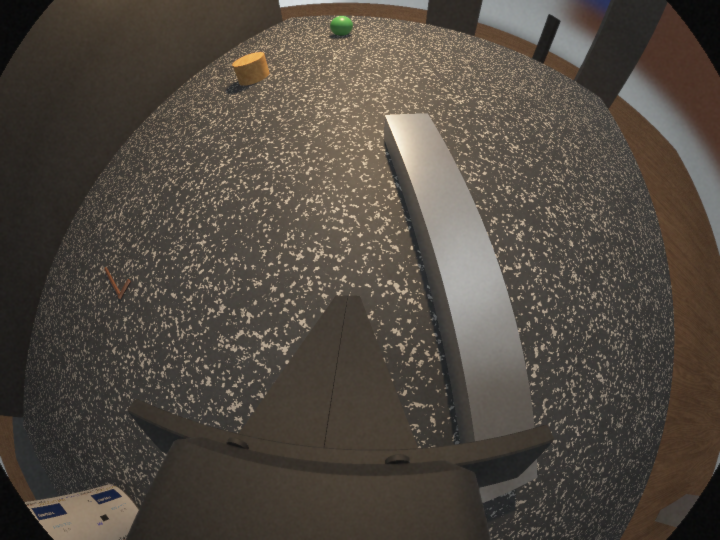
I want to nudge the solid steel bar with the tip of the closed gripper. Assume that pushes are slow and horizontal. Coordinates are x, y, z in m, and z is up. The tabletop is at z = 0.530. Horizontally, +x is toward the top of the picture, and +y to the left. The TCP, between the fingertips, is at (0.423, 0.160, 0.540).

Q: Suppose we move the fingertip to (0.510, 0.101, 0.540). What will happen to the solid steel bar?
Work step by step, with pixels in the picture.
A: The push goes from (348, 298) to (434, 176).
In the picture, it goes mostly up.
The center of mass is at (462, 271).
The push's line passes left of the center of mass.
Pushing up, left of the center of mass, turns it clockwise.
Answer: It slides, and turns clockwise by about 10° (seen from above).

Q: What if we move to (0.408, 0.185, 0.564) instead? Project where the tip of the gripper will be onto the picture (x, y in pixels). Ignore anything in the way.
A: (287, 317)
